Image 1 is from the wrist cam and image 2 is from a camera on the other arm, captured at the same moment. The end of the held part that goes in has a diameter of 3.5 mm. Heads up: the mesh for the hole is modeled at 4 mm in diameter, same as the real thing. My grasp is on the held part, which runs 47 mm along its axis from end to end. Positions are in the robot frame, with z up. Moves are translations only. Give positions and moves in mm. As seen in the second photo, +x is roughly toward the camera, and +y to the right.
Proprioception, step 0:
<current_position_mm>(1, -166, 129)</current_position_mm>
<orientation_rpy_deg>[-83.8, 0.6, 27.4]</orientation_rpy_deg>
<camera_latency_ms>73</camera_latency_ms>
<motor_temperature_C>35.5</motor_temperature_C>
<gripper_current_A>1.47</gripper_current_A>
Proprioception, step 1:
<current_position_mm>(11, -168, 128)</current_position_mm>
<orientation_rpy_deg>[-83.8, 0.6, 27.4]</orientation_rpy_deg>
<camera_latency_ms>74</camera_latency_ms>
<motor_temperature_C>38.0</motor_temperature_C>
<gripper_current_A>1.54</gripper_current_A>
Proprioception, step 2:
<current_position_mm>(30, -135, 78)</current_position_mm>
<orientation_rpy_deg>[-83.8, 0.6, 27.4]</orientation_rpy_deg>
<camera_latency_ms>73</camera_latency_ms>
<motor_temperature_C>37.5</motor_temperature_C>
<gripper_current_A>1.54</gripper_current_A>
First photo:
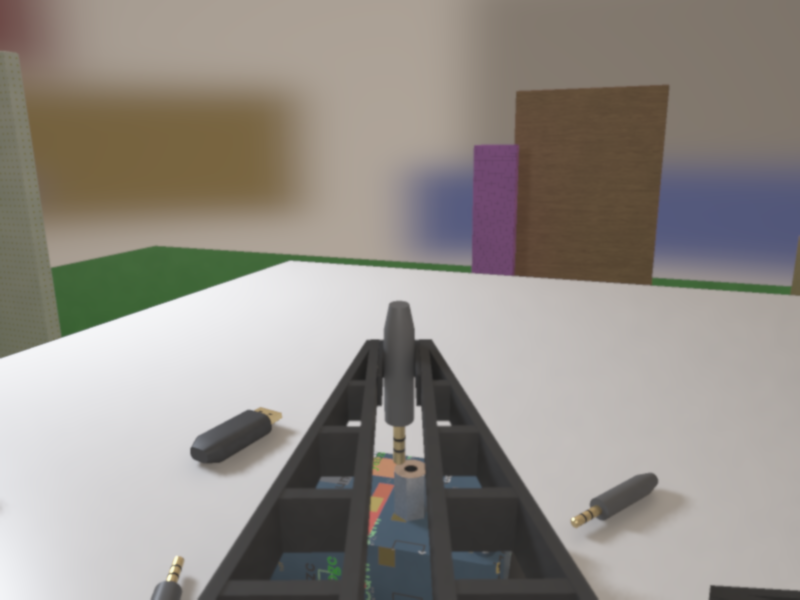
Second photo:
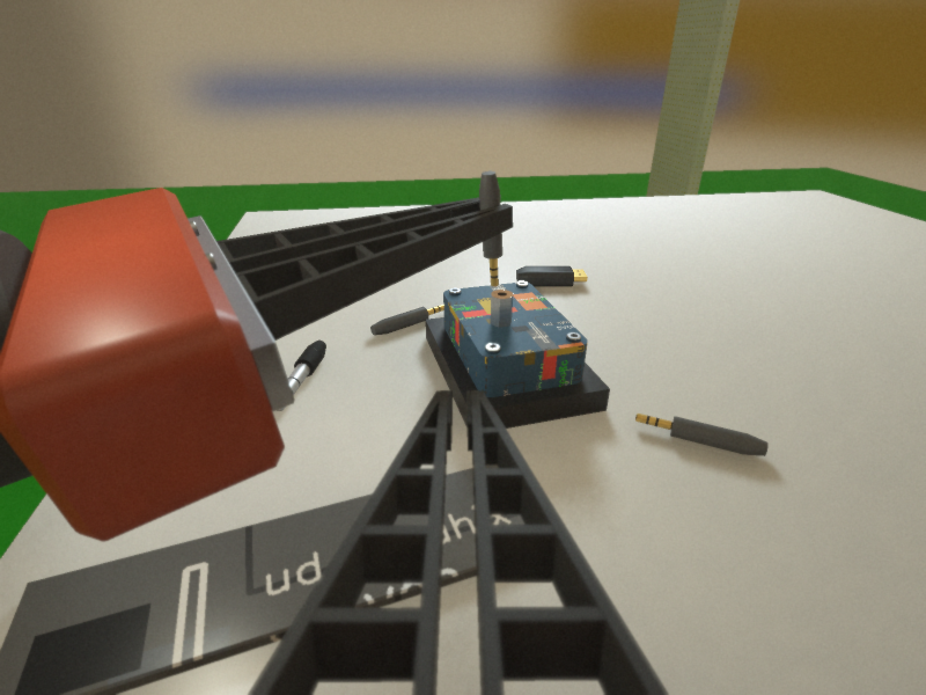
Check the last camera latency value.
73 ms

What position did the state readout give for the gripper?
(30, -135, 78)
